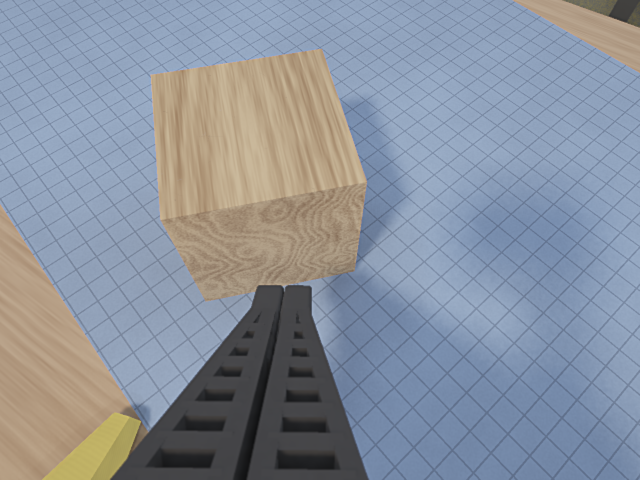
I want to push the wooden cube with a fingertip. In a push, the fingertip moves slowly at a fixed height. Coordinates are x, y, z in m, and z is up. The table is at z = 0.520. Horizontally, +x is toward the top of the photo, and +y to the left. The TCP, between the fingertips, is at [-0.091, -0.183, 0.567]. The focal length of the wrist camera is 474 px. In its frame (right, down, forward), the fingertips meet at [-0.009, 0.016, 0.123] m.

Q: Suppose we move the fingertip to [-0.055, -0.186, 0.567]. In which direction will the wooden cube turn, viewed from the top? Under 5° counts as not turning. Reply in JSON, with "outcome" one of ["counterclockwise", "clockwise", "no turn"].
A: {"outcome": "counterclockwise"}

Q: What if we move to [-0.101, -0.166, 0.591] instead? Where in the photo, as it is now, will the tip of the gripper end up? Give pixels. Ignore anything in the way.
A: [191, 301]

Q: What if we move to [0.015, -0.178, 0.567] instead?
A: [283, 34]

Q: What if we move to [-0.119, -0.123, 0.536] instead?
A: [78, 434]

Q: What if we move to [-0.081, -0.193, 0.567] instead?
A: [322, 264]
